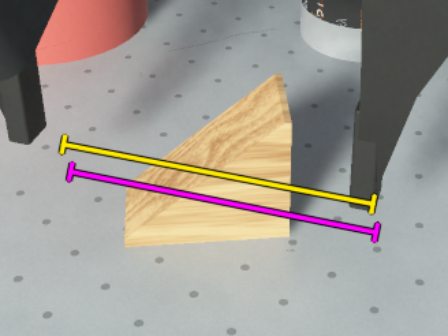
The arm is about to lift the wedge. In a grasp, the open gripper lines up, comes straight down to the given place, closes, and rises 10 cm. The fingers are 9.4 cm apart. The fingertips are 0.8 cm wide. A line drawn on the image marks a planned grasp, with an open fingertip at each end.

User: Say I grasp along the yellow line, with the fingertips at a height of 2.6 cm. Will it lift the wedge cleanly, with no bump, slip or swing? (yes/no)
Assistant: no
